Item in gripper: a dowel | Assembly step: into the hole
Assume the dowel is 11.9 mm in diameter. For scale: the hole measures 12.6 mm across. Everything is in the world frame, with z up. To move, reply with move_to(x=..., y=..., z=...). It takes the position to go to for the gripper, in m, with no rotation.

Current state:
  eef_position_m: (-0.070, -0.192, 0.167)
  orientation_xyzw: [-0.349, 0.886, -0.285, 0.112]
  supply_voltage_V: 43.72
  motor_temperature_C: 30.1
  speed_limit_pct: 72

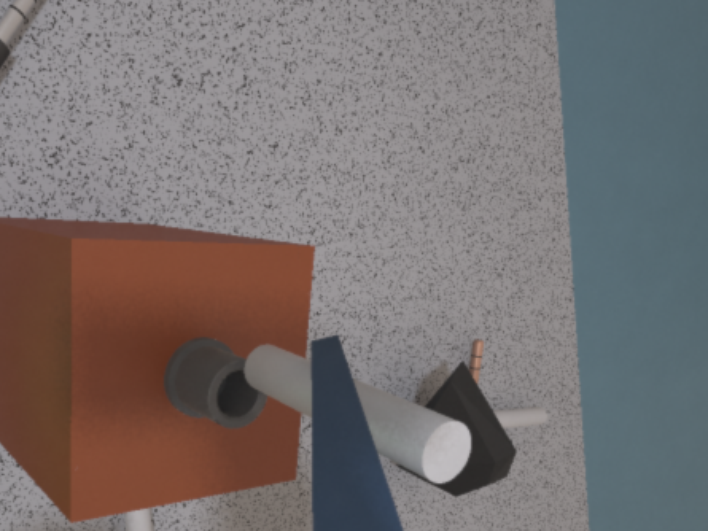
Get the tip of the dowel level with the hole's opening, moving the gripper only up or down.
move_to(x=-0.070, y=-0.192, z=0.164)
